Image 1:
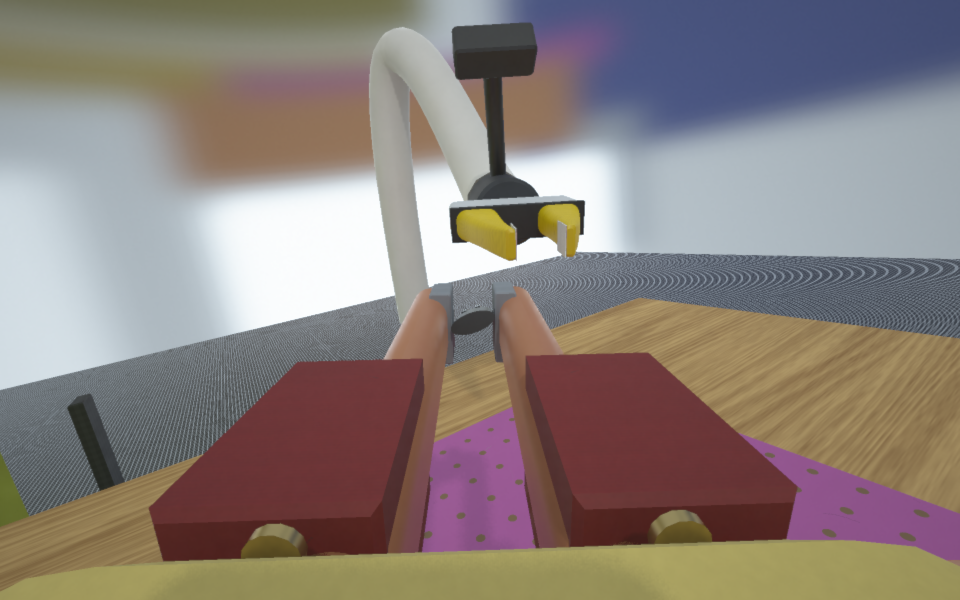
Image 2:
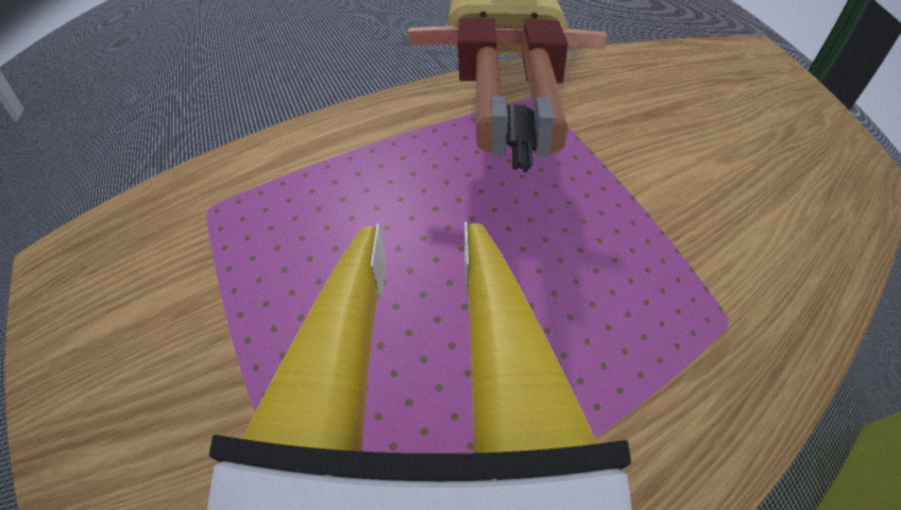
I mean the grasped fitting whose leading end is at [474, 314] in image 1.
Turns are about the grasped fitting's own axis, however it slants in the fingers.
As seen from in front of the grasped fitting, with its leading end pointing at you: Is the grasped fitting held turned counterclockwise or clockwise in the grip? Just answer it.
clockwise
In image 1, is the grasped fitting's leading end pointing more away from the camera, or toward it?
away
